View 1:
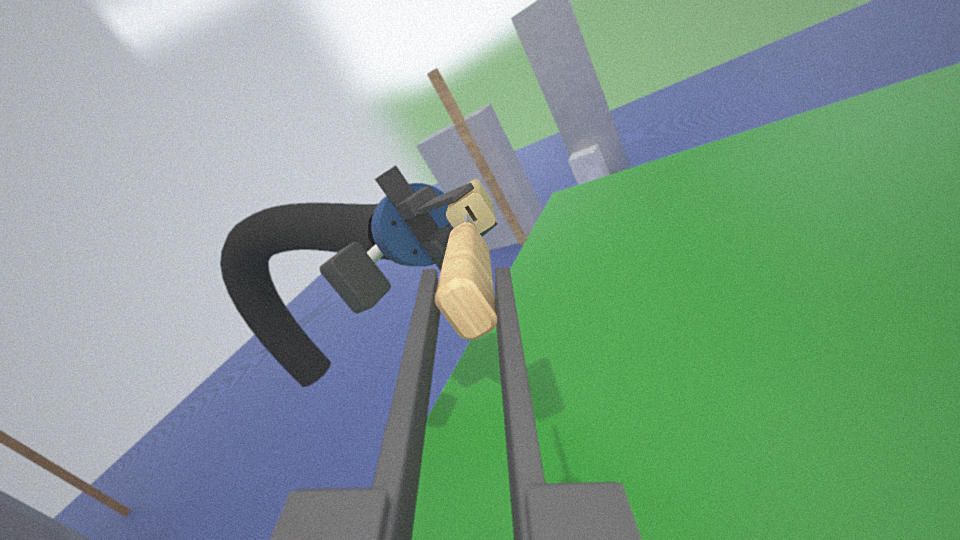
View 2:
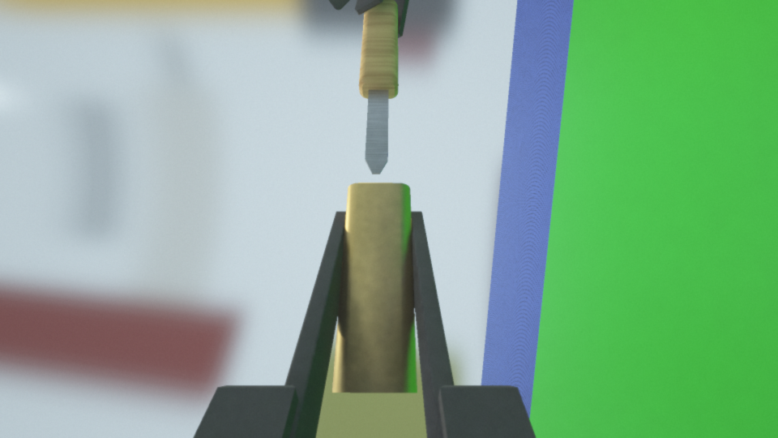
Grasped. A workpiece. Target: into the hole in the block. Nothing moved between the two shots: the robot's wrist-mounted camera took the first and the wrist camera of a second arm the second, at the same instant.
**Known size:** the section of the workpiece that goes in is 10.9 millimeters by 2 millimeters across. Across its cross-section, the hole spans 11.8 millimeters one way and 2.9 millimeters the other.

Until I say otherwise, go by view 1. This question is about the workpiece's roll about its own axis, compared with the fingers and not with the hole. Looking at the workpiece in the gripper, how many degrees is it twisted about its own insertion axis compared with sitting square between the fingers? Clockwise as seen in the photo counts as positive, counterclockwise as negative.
-31°
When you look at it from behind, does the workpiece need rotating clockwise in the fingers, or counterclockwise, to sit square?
clockwise
